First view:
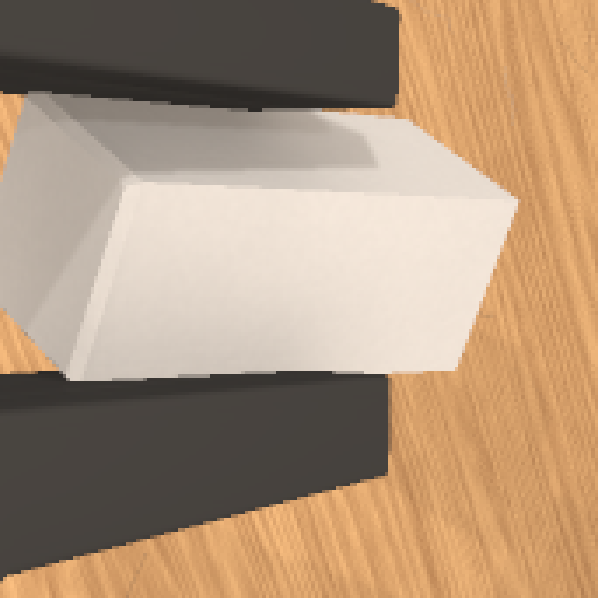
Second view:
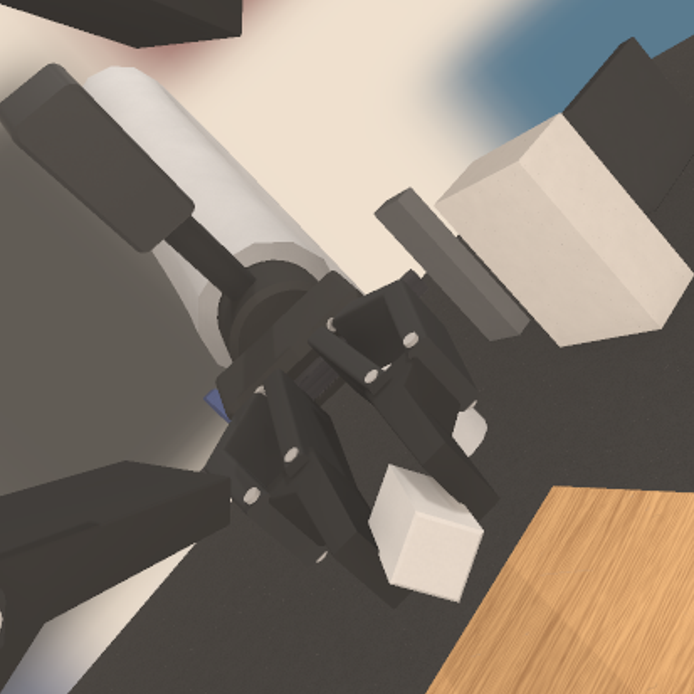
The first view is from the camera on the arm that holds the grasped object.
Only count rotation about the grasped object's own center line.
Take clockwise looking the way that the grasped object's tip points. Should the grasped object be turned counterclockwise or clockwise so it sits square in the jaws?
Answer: counterclockwise
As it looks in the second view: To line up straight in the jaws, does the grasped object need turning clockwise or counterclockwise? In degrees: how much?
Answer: clockwise, 27 deg
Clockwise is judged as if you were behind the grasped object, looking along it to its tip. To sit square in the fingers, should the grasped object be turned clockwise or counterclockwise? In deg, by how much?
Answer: counterclockwise, 27 deg
